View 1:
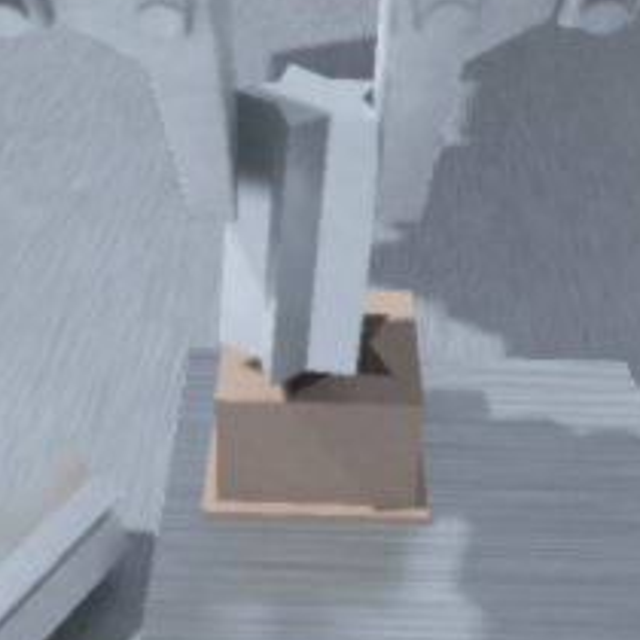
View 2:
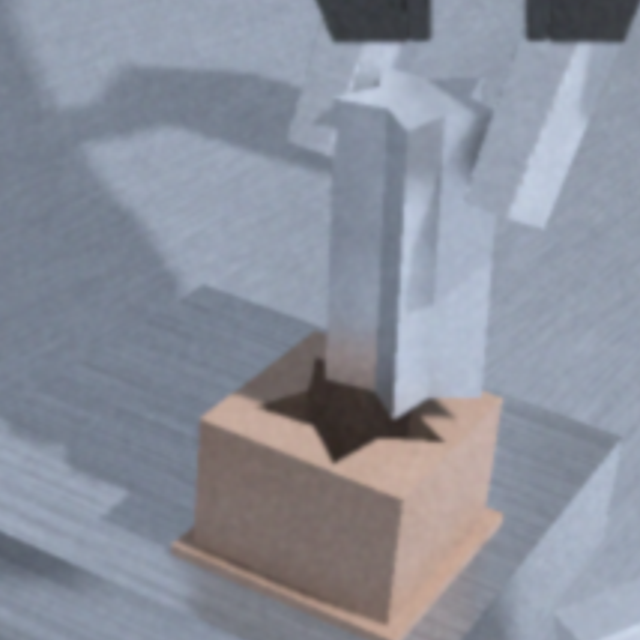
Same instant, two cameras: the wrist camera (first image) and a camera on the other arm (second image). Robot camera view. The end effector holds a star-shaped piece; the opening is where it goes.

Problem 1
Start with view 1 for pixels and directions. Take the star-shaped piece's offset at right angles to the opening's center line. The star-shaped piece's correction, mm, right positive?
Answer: 4 mm

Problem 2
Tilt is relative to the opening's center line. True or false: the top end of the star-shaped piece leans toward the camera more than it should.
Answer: False

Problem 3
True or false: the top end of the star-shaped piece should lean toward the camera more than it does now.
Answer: True

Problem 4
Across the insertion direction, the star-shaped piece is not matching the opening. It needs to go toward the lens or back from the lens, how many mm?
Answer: Back from the lens, 6 mm.

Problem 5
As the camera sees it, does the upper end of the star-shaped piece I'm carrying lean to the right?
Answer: Yes
